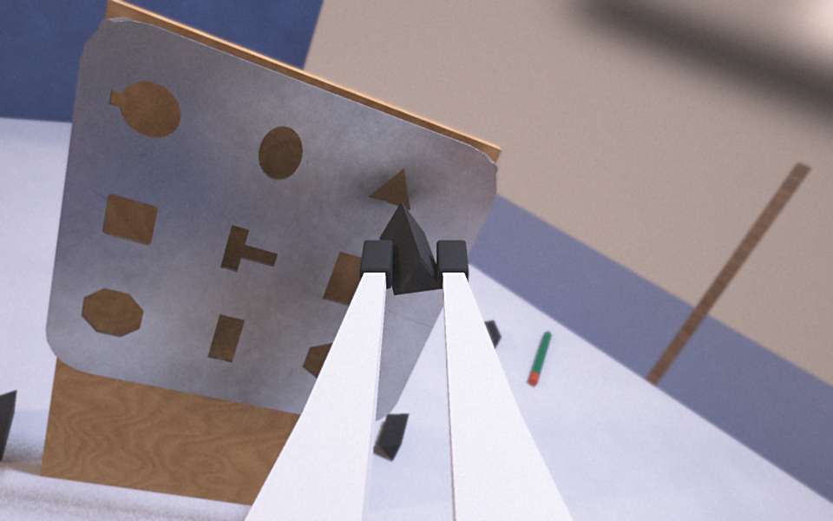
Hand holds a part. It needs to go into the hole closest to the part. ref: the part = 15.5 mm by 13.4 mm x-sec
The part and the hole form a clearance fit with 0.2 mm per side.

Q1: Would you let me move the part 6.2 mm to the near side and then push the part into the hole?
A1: Not yet. Swing the part's tail end 2 degrees left and 11 degrees to the near side, pivoting on its tip. Turn it 23 degrees clockwise, as seen from its tail end. Then make that move, and push it straight in.
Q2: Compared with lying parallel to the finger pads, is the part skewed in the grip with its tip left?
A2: yes
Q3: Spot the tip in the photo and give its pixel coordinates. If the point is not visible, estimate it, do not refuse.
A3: x=401, y=222
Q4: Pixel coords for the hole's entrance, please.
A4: x=394, y=192
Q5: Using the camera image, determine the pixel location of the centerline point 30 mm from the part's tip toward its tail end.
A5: x=419, y=279
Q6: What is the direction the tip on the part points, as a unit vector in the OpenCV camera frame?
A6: [-0.21, -0.59, 0.78]
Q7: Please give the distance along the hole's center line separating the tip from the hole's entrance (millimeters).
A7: 13.1 mm
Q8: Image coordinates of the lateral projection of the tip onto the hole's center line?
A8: x=397, y=205
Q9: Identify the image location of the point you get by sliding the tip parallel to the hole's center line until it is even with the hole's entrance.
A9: x=397, y=208
